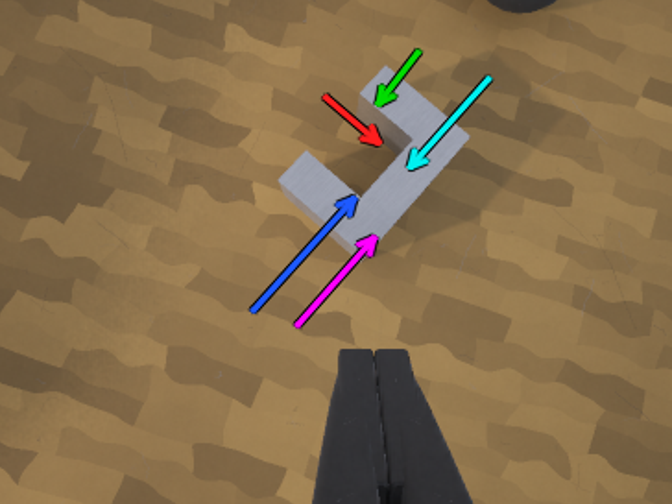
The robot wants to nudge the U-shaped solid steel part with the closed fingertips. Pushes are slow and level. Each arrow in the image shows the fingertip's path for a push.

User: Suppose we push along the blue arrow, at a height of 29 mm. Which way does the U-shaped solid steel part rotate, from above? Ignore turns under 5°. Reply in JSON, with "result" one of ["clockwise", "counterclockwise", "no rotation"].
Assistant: {"result": "no rotation"}
